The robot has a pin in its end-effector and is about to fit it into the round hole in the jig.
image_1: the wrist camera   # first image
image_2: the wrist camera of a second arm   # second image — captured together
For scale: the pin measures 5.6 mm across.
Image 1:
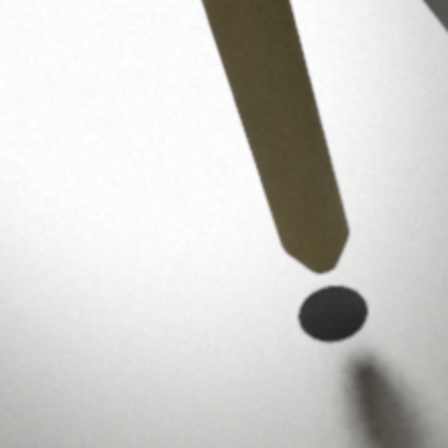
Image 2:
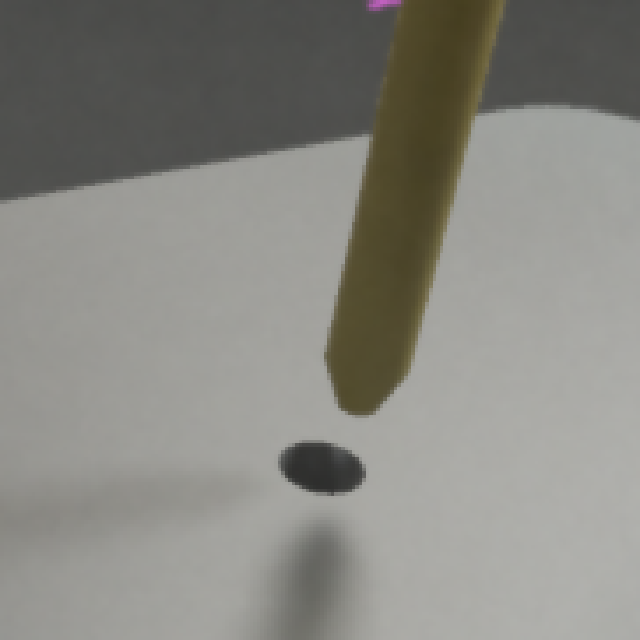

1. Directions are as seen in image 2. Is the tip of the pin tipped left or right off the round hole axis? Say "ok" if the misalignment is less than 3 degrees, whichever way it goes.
ok
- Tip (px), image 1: (322, 260)
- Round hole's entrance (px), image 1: (333, 313)
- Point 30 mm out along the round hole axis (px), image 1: (251, 38)
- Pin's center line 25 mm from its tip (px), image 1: (252, 19)
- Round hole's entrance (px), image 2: (321, 467)
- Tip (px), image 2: (357, 404)
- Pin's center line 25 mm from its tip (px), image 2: (442, 40)
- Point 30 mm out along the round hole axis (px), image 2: (418, 43)
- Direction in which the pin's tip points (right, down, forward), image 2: [-0.08, 0.73, 0.68]
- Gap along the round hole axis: 5 mm
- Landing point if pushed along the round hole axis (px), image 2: (341, 469)
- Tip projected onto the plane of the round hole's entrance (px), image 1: (333, 300)
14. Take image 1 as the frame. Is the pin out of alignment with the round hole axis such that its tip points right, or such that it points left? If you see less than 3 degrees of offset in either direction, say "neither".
neither
